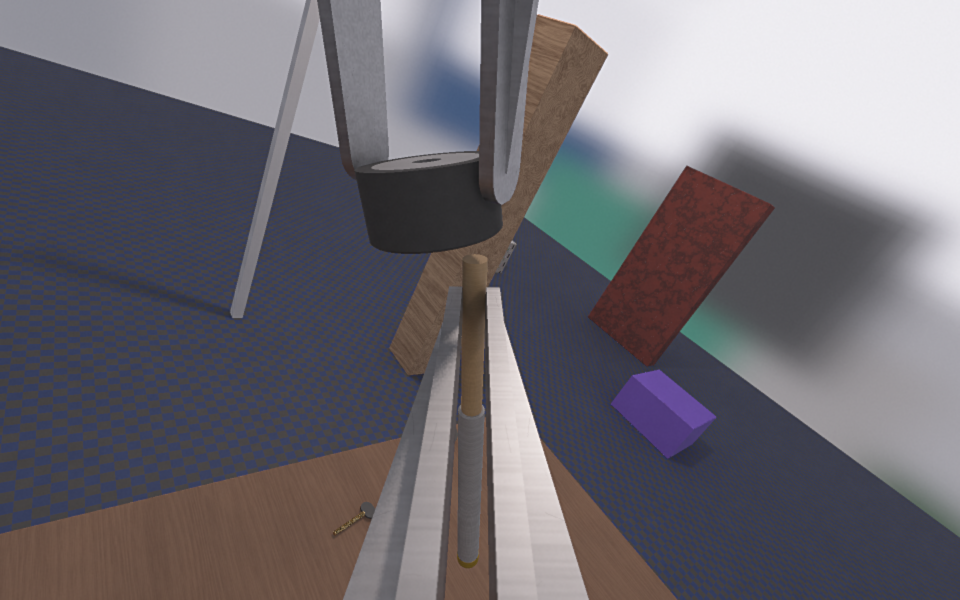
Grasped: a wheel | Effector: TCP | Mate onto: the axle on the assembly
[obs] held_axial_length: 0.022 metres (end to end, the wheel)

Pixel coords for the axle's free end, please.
[475, 259]
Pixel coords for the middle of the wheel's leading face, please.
[437, 233]
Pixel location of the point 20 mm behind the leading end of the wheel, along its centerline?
[427, 166]
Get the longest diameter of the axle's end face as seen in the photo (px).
25 px
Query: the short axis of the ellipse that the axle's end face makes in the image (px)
10 px
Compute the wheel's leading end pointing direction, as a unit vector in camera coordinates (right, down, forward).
[0.10, 0.91, 0.41]
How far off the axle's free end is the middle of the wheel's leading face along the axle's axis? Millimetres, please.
8 mm
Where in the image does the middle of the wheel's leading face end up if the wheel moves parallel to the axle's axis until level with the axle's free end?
[437, 256]
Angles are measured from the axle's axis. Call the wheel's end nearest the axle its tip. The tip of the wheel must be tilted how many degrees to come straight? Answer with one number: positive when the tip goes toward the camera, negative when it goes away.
-4.6°
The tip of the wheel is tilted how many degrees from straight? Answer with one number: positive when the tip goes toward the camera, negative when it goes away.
+4.6°
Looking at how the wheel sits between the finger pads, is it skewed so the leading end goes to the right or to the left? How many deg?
right, 8.3°
